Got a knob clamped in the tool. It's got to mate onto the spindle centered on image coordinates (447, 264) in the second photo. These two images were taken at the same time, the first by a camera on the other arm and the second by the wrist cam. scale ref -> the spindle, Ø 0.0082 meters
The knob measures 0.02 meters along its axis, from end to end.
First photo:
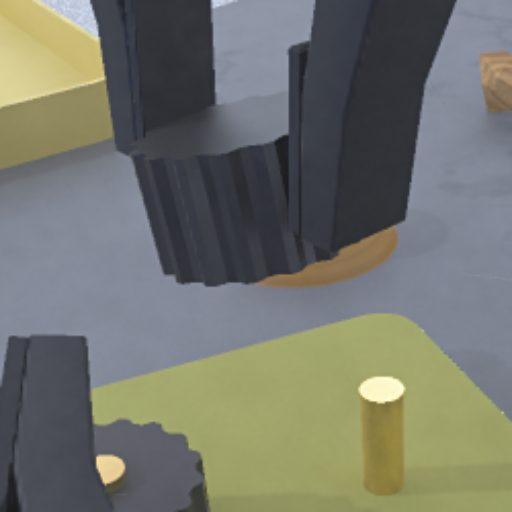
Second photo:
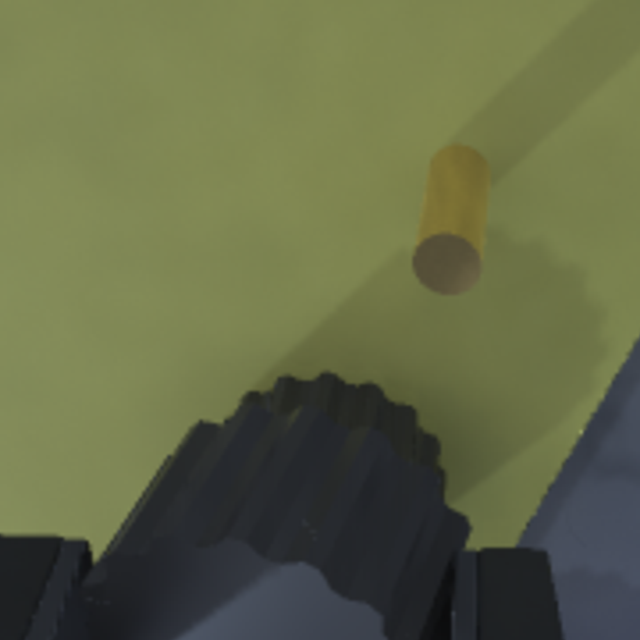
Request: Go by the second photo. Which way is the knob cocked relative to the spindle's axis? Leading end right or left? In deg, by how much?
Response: Right, 11°
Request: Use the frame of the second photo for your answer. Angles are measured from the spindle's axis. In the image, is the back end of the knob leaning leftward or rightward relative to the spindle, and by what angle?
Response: Leftward, 11°
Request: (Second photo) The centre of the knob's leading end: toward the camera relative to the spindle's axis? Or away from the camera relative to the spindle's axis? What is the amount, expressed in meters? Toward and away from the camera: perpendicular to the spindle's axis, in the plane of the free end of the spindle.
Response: Away, 0.0169 m
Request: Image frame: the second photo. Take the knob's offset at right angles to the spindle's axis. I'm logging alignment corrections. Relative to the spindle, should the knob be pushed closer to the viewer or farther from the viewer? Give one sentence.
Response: It should be pushed closer to the viewer.
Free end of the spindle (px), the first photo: x=381, y=389
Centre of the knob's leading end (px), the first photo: x=264, y=242
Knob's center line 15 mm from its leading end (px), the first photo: x=244, y=155
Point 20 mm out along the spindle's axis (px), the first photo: x=379, y=295
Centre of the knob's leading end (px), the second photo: x=320, y=538
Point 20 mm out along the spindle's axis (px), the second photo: x=434, y=361
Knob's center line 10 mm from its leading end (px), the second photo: x=288, y=601
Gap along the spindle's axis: 0.0326 m
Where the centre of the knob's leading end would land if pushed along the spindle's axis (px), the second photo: x=356, y=366
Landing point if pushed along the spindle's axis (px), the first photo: x=279, y=400
